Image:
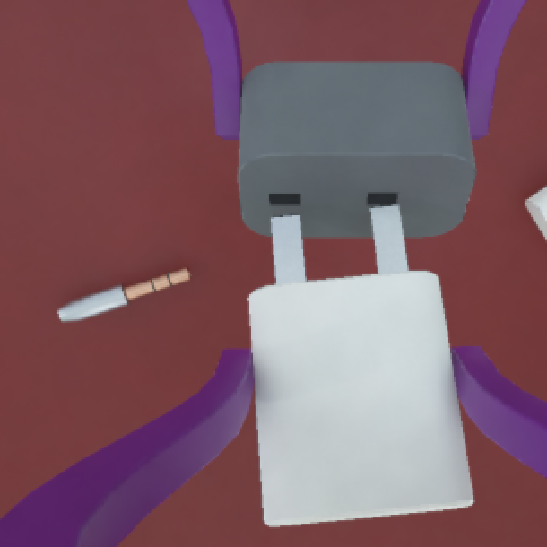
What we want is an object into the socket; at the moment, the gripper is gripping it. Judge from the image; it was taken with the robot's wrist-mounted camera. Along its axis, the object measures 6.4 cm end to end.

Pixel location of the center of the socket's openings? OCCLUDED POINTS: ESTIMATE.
(333, 199)
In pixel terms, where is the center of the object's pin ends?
(334, 212)
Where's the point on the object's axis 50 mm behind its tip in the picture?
(360, 440)
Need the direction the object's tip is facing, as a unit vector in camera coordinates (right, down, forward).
[-0.09, -0.93, 0.35]
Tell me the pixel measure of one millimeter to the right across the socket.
4.4
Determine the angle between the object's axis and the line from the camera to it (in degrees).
67°
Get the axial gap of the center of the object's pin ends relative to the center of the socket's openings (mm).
3.7 mm
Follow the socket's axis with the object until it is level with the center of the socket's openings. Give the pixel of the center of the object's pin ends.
(334, 199)
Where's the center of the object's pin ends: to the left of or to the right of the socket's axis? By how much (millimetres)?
Right, 0.1 mm
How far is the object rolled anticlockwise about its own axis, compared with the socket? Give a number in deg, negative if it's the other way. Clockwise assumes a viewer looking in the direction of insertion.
+3
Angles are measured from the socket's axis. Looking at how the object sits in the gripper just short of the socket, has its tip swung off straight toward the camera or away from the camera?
Its tip has swung 12° toward the camera.
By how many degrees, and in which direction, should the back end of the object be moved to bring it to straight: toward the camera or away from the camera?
12°, toward the camera
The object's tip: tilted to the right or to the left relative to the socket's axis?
Left
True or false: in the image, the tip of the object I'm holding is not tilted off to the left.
False
